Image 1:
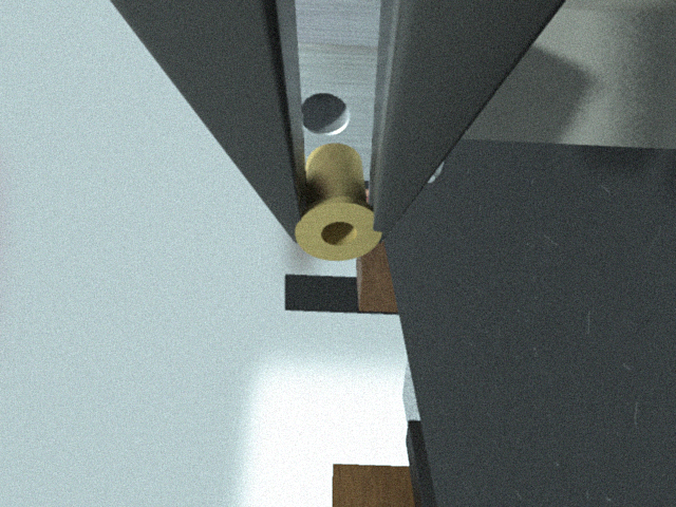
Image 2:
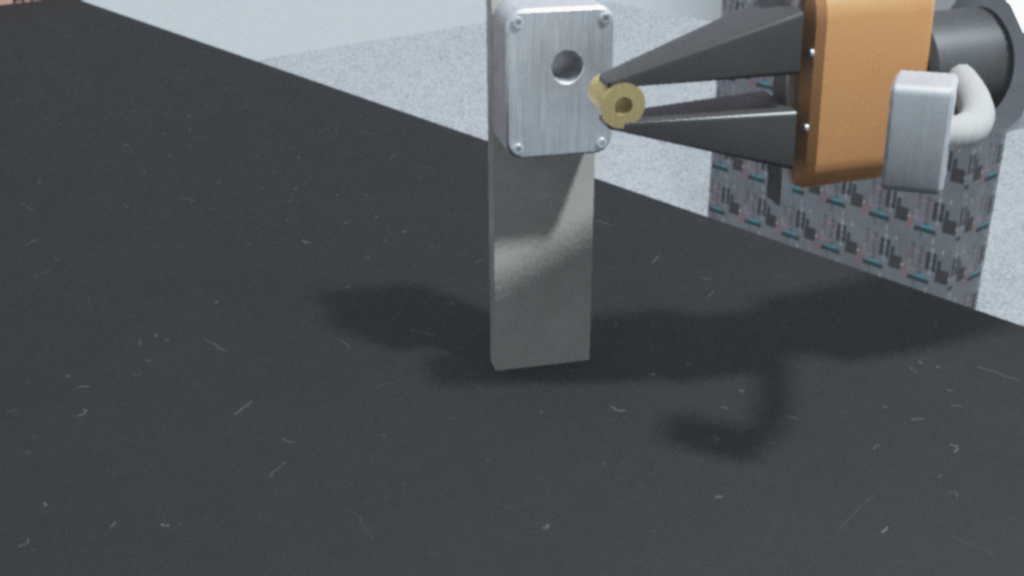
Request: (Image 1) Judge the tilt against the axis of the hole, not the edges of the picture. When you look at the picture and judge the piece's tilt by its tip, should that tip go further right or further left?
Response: The tip should go further right.
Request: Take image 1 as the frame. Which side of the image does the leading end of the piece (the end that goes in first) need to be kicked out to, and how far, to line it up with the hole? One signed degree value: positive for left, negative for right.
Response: -4°
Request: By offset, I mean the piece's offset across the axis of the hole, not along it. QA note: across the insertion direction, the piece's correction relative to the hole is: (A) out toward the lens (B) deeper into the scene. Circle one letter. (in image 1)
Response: B
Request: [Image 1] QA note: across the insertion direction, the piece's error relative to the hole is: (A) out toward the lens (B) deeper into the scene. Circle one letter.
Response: A
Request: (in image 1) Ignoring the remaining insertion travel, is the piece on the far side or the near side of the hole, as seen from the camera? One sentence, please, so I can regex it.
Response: It is on the near side.
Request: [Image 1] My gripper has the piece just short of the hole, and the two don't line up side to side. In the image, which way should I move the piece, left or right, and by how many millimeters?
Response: Left, 3.6 mm
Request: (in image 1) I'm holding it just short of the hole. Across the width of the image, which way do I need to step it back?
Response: To the left.
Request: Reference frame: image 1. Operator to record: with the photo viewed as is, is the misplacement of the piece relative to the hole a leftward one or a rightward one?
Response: Rightward
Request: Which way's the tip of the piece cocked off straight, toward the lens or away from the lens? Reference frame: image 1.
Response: Away
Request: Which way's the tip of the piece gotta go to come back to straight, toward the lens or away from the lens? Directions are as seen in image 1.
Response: Toward
